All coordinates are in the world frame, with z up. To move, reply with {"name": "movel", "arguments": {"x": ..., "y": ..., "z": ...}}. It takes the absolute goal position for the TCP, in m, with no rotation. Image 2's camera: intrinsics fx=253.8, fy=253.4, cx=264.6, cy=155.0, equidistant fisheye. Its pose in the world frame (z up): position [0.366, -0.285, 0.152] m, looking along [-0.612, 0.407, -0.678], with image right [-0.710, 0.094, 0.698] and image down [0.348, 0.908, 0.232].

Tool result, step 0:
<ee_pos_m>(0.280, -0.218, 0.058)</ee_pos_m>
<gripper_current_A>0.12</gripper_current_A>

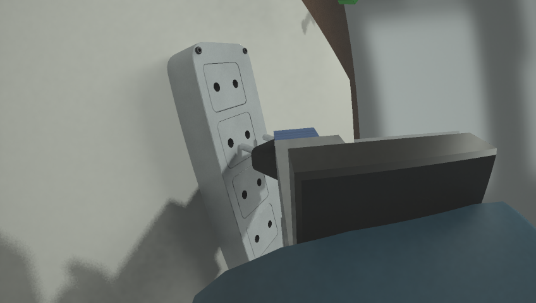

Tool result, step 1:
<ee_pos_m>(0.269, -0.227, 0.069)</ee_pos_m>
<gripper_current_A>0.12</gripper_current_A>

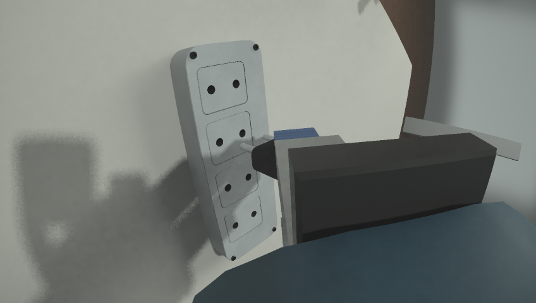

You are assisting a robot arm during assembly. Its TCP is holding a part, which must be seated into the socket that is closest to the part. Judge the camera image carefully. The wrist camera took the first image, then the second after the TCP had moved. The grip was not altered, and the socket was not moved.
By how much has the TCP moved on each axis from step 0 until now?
(-0.011, -0.009, 0.011)
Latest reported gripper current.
0.12 A
